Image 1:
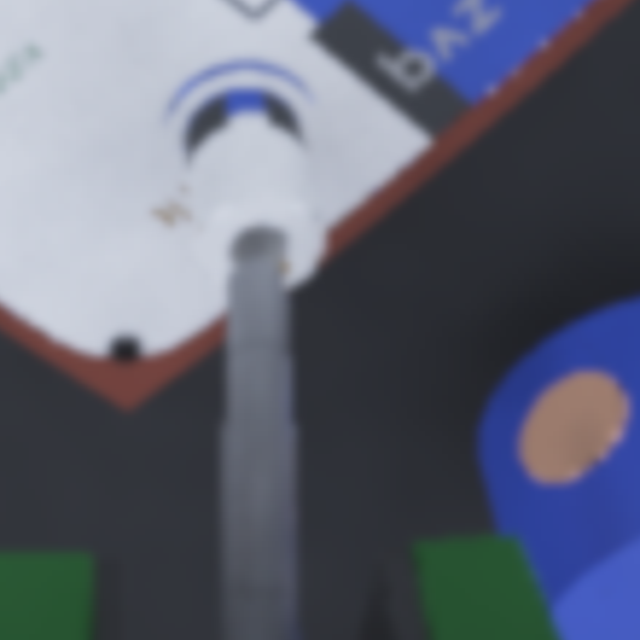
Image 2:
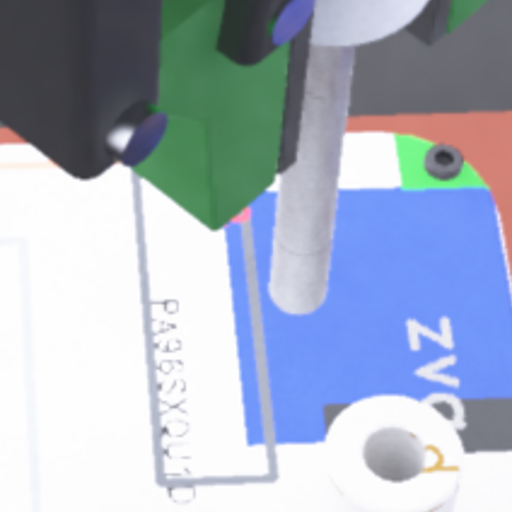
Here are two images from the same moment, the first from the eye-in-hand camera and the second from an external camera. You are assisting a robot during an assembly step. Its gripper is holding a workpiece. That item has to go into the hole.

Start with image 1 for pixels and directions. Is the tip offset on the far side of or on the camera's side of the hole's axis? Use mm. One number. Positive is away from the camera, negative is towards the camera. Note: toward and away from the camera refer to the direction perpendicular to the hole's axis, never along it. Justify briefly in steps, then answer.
Image 1: tip at [255, 281], hole at [259, 250]
Image 2: tip at [297, 289], hole at [394, 453]
Let g be the gap along the axis, d the offset away from image 1's camera, and s the offset to the right in image 1
s ≈ -0.7 mm
In image 1 it looks 2.6 mm out along the axis: 0.64 g + 0.76 d = 2.6
In image 2 it looks 12.6 mm out along the axis: 0.53 g - 0.3 d + 0.79 s = 12.6
Solving: g = 18.1 mm, d = -11.8 mm
Answer: -11.8
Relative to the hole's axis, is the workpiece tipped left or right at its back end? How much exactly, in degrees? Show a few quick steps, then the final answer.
Tip at [255, 281]
30 mm back along its center line: [260, 559]
If it were straight, that would be at [289, 551]
The difference has a component of 30.1 px left
At about 14.28 px/mm, that's 30.1 / 14.28 = 2.1 mm
Its back end leans asin(2.1 / 30) = 4° that way, so its tip points right
Answer: 4 degrees left
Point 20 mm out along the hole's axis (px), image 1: [278, 389]
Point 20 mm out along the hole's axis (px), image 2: [417, 334]
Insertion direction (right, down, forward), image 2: [-0.02, 0.64, 0.77]
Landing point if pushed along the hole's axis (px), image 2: [284, 397]
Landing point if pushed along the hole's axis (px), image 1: [238, 158]
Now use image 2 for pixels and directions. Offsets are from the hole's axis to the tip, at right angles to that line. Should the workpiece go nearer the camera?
Yes
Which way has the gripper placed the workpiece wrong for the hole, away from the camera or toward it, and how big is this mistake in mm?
Away from the camera, 4.0 mm.
